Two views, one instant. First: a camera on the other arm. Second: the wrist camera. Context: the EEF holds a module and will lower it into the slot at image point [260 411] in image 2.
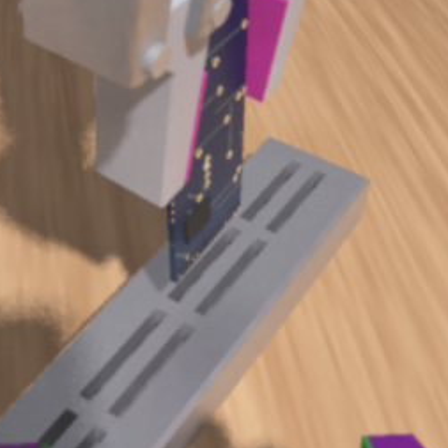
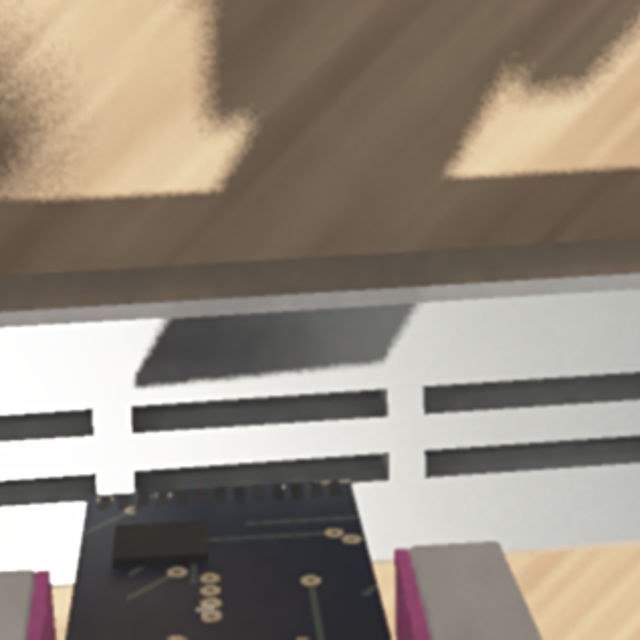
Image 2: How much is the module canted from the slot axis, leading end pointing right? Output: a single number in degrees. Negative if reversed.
+3
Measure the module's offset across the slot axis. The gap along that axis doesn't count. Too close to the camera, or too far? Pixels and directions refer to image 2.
Too far.
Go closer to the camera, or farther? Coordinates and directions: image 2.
Closer.
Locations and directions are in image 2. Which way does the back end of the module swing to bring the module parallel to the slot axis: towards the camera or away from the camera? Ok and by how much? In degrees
away, 1°
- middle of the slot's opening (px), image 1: (205, 262)
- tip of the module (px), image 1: (206, 243)
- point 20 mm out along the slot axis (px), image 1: (208, 202)
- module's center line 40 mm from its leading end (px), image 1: (207, 103)
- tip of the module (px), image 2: (219, 493)
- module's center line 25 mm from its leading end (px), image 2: (225, 614)
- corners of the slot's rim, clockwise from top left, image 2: (129, 405), (387, 388), (388, 417), (131, 434)
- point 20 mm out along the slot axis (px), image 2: (280, 485)
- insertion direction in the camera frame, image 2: [-0.08, -0.12, 0.99]
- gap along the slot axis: 13.4 mm
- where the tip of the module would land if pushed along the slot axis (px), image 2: (210, 443)
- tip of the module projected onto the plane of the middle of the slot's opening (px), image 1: (204, 282)
